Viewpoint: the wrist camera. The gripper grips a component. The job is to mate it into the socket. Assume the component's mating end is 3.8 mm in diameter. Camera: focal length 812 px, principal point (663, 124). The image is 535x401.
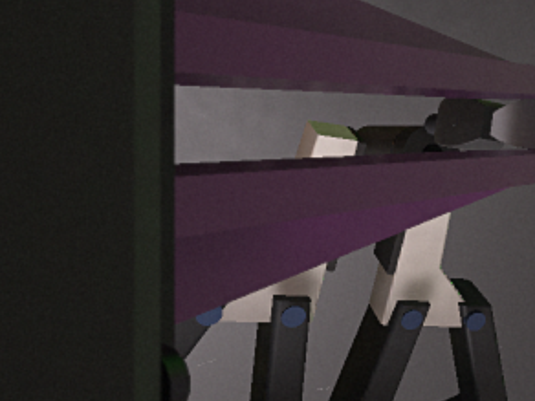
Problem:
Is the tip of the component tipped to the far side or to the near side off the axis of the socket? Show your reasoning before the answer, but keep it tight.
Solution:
If it were straight, the component would be seen about 20° from end-on
It's seen about 29° from end-on
Its rear end leans 29 - 20 = 9° to the far side, so its tip points to the near side
Answer: near side
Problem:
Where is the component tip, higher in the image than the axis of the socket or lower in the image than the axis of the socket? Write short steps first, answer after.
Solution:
Tip at (433, 124), socket at (432, 154)
Gap along the axis ≈ 0.4 mm
Pushed straight in, it lands at (432, 124)
Its miss has a component of 30.5 px toward the top of the picture
Scale that way ≈ 5.42 px/mm
Offset = 30.5 / 5.42 = 5.6 mm
Answer: higher
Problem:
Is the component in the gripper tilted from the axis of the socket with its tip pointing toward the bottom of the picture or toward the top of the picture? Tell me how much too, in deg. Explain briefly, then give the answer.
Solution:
Tip at (433, 124)
20 mm back along its center line: (494, 124)
If it were straight, that would be at (477, 124)
The difference has a component of 0.7 px toward the top of the picture
At about 6.04 px/mm, that's 0.7 / 6.04 = 0.1 mm
Its rear end leans asin(0.1 / 20) = 0° that way
Answer: 0°
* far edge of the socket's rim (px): (442, 154)
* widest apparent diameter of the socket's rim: 22 px
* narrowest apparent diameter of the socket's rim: 21 px
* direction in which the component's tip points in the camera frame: [-0.70, 0.00, 0.71]
